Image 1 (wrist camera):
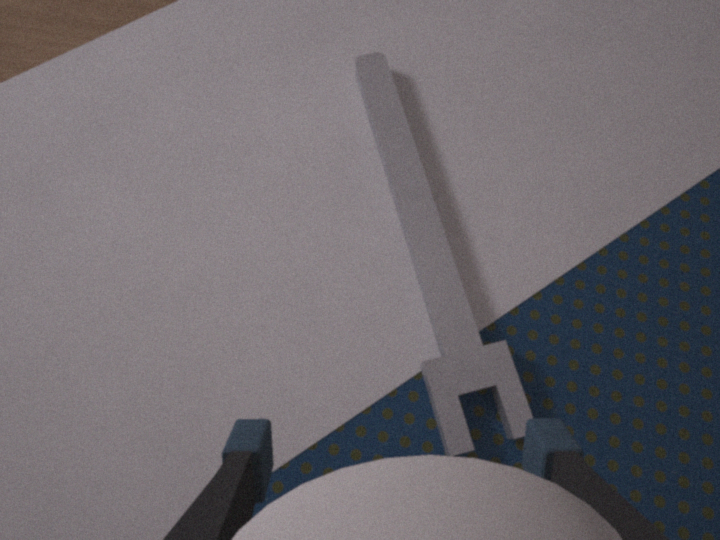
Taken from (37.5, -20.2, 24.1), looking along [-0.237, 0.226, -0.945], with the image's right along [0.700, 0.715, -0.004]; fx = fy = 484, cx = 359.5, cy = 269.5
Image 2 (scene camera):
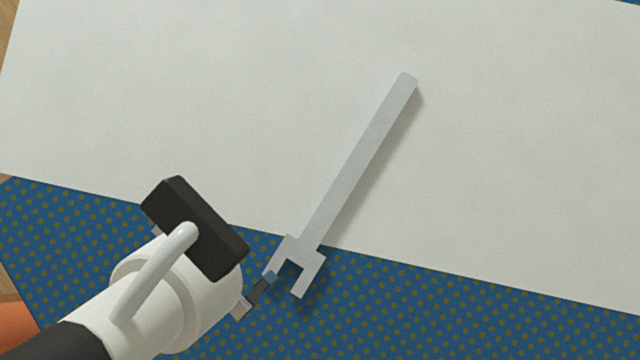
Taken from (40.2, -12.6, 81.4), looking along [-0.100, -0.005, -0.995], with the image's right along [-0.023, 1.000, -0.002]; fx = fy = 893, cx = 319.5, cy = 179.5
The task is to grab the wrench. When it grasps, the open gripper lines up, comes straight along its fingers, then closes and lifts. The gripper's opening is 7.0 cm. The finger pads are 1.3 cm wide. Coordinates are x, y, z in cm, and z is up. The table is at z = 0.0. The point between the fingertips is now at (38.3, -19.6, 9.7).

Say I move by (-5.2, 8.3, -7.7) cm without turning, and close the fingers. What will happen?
The fingers miss it, and close on air.

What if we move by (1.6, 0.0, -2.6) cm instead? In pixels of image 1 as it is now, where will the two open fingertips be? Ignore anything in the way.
(320, 480) and (536, 480)

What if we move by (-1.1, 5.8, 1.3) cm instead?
(393, 264) and (637, 264)

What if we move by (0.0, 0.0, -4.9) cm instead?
(295, 441) and (482, 441)

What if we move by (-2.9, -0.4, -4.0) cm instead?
(231, 390) and (420, 390)

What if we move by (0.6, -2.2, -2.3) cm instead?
(245, 510) and (470, 510)

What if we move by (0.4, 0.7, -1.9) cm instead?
(309, 435) and (530, 435)

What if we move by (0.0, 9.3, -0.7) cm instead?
(484, 238) and (692, 237)

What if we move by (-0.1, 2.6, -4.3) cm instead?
(342, 388) and (528, 388)
